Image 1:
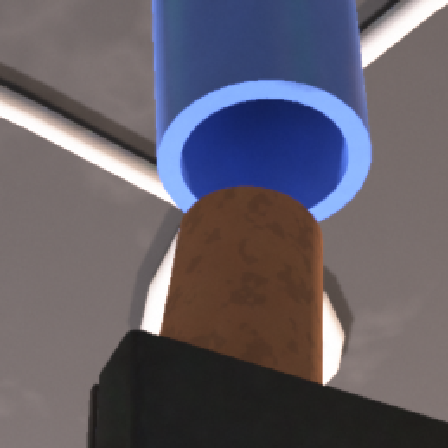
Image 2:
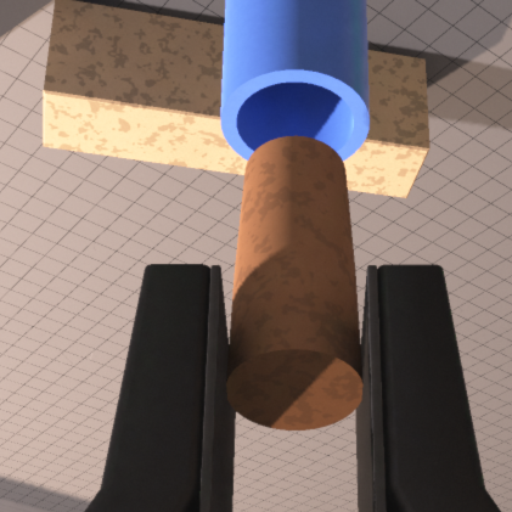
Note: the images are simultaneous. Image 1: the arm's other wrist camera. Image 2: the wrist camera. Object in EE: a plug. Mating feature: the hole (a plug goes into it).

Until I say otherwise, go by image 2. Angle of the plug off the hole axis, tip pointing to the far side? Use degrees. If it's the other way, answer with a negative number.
8
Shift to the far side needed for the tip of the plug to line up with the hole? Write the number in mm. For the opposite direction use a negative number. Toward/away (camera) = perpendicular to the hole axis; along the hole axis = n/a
1.6
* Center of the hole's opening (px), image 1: (264, 162)
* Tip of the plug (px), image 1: (250, 240)
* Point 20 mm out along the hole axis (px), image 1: (280, 391)
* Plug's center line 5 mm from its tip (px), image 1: (245, 295)
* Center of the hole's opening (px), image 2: (295, 124)
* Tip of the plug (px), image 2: (295, 175)
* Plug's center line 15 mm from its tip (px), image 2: (295, 290)
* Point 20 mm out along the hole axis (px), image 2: (293, 288)
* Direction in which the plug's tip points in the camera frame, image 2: [-0.01, -0.85, 0.53]
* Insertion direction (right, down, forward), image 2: [0.00, -0.91, 0.42]
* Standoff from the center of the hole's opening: 7.8 mm
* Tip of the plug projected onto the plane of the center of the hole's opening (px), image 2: (295, 113)
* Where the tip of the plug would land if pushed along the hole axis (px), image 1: (245, 155)
